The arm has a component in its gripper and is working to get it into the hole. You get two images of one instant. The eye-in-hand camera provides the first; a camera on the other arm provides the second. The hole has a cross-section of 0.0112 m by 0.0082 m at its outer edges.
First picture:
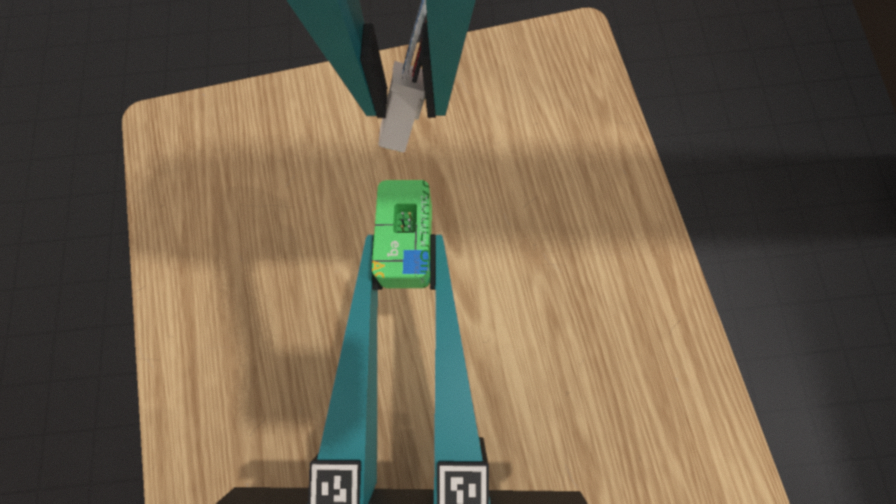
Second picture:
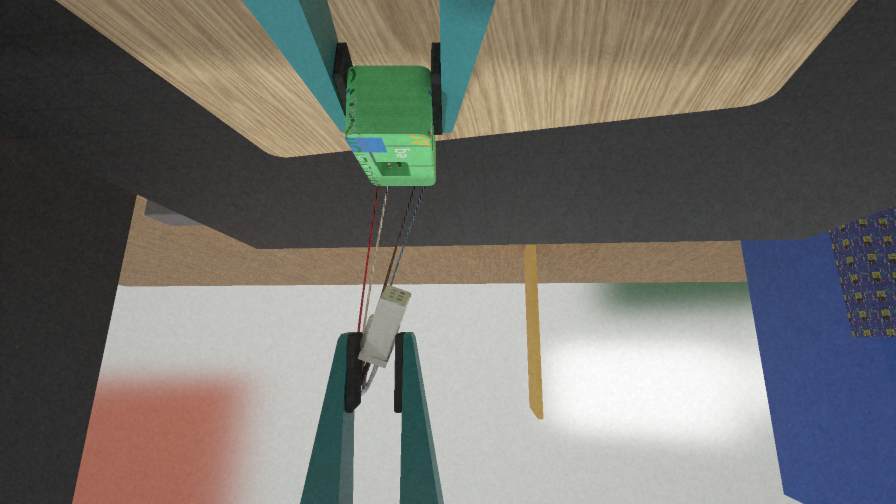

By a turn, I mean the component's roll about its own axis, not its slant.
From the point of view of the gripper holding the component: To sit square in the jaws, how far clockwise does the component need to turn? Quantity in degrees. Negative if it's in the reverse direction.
+4
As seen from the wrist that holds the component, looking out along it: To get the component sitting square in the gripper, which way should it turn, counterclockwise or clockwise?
Clockwise
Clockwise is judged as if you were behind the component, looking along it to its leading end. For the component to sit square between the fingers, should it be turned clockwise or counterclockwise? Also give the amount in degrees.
Clockwise, 4°
